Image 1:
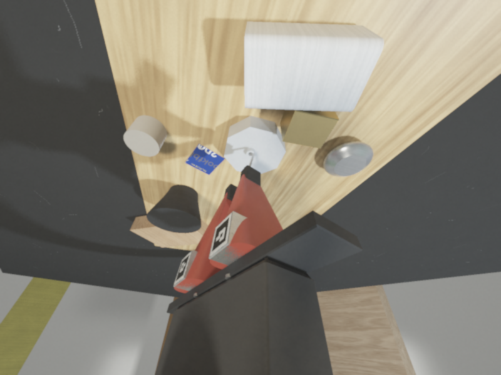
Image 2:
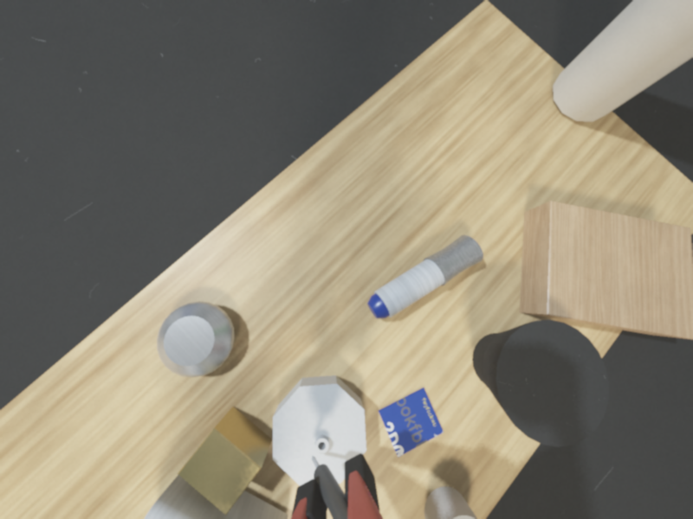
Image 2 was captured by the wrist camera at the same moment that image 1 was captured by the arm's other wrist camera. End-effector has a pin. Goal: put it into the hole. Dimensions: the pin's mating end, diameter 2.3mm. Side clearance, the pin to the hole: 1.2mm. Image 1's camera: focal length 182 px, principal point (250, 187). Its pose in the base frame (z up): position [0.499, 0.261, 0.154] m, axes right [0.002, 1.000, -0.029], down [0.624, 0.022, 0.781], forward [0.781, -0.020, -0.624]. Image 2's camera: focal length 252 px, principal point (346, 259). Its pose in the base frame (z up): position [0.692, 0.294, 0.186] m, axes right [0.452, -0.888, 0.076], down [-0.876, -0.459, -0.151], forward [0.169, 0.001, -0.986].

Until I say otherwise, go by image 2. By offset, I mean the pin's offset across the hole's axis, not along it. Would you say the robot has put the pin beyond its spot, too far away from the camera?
Yes
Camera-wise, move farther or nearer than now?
Nearer
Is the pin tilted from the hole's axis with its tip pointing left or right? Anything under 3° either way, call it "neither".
left
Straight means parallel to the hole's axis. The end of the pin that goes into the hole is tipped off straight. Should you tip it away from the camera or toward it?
toward
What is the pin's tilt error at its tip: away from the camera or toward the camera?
The tip is off by 6° away from the camera.
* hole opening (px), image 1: (250, 154)
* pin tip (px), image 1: (254, 152)
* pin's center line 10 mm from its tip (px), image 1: (251, 161)
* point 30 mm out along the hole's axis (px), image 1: (249, 177)
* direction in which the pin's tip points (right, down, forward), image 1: [0.27, -0.87, 0.42]
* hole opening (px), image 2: (321, 446)
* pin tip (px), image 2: (311, 455)
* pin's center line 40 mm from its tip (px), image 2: (336, 500)
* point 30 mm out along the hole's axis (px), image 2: (320, 482)
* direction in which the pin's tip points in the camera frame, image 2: [-0.38, 0.22, 0.90]
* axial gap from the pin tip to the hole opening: 3 mm
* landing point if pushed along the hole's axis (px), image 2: (312, 452)
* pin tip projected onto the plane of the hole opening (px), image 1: (254, 149)
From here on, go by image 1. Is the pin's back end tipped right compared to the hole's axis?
no
